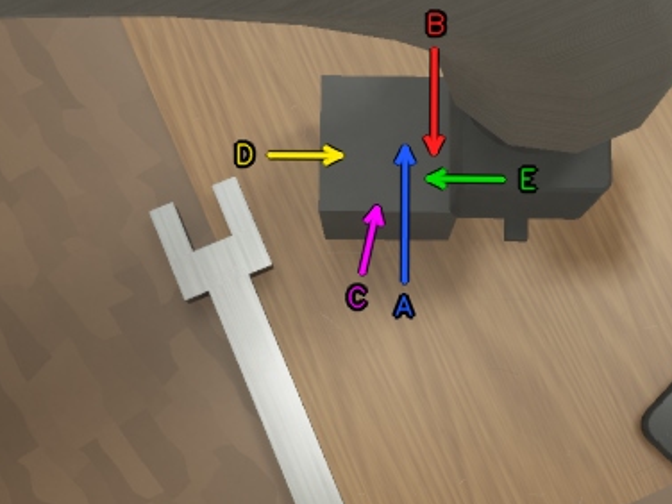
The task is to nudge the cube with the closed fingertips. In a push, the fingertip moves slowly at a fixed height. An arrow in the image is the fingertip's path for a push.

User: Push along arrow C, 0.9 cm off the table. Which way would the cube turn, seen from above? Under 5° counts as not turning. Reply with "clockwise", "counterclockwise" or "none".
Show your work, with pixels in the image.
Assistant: The push goes from (362, 272) to (376, 208).
In the image, it goes mostly up.
The center of mass is at (388, 162). Projected to the push's height, it's at (387, 174).
The push's line passes through the center of mass.
Pushing up, through the center of mass, slides it with almost no turn.
Answer: none
